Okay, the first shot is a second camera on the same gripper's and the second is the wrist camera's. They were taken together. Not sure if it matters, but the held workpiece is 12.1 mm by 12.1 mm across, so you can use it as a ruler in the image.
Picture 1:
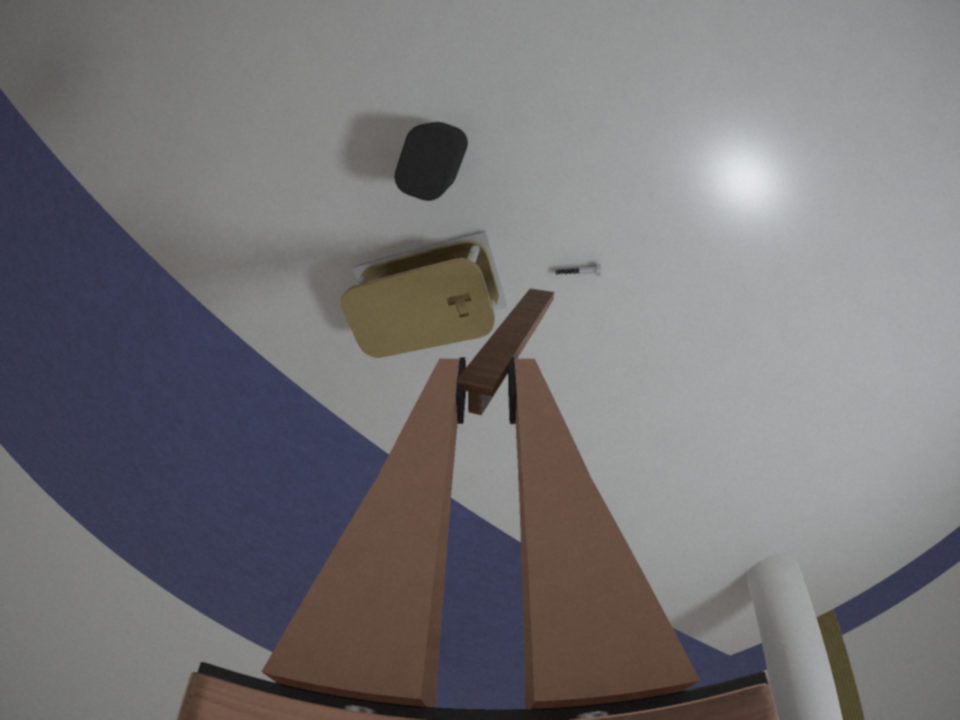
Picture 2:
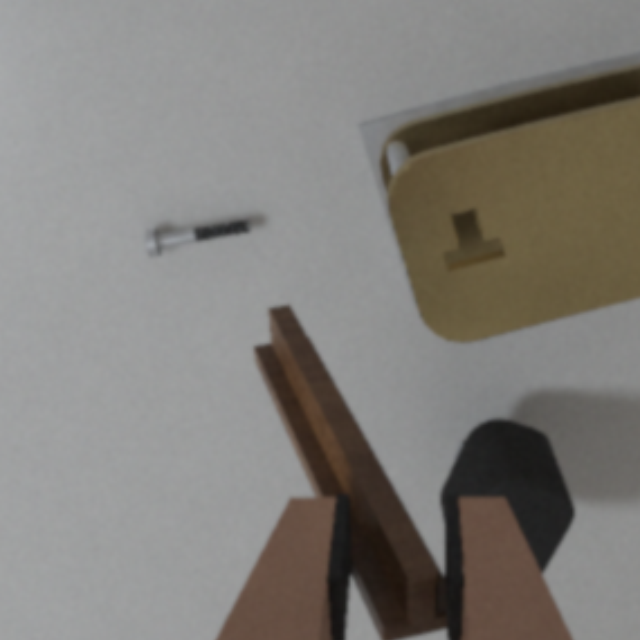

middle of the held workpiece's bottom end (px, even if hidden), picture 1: (541, 301)
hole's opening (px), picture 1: (460, 306)
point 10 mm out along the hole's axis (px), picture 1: (457, 315)
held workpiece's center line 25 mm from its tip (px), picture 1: (527, 321)
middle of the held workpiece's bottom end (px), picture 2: (280, 330)
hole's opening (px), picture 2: (470, 238)
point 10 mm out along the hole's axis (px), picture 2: (476, 254)
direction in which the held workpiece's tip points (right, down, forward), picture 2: [-0.31, -0.58, 0.75]
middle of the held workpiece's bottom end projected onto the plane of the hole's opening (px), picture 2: (282, 298)
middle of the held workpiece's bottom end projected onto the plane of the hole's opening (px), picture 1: (541, 287)
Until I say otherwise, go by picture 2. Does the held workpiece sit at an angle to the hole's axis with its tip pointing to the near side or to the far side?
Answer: near side
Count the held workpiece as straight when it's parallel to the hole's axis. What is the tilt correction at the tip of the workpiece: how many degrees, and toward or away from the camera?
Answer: 5° away from the camera
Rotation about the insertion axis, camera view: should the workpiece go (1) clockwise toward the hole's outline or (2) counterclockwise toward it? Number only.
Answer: 2
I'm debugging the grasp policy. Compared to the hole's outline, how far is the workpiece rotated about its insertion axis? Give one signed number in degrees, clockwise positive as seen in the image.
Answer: 15°
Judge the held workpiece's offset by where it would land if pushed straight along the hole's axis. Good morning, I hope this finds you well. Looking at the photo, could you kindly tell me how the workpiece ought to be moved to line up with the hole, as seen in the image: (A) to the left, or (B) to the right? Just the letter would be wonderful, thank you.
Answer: B
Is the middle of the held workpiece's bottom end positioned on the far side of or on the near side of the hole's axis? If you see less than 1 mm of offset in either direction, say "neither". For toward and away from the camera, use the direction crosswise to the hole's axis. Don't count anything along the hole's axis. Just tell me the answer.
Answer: far side
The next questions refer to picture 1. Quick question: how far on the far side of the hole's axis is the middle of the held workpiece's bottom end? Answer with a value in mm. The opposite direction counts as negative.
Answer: -18.5
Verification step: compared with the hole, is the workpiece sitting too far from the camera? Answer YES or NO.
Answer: NO
